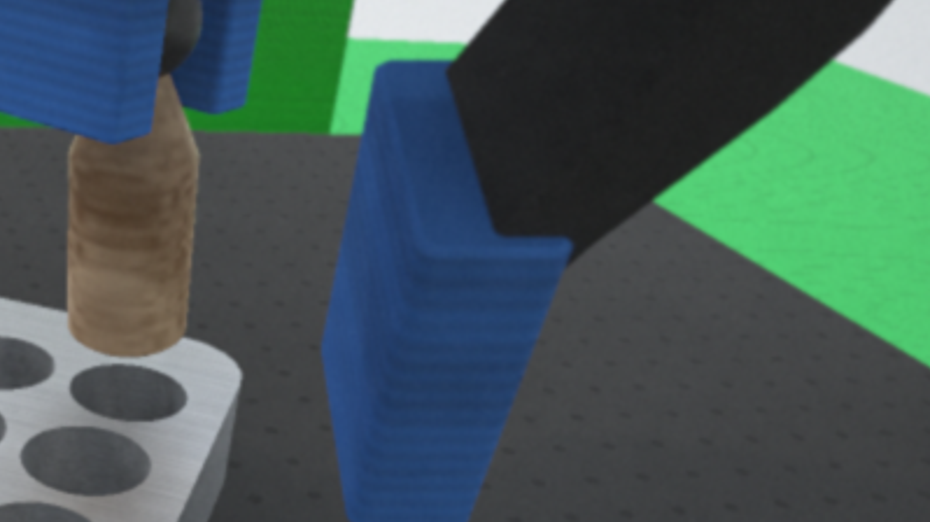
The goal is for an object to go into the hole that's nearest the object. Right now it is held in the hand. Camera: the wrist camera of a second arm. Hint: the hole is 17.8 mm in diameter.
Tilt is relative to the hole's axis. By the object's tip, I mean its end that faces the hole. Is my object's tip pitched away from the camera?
Yes.
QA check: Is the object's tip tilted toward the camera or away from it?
The tip is tilted 7° away from the camera.
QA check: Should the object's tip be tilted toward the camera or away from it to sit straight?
The tip should be tilted 7° toward the camera.
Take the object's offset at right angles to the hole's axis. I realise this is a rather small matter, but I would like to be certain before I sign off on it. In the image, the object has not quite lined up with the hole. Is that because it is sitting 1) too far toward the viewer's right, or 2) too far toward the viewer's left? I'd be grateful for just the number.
2
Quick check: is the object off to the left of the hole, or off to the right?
It's off to the left.
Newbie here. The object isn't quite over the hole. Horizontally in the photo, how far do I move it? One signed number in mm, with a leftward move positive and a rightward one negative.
-1.4 mm
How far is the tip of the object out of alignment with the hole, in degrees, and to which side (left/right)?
3 degrees, right
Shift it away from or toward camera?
Toward
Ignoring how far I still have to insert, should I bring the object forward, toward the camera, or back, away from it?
I should bring it forward.
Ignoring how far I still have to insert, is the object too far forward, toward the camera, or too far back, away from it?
It's too far back.
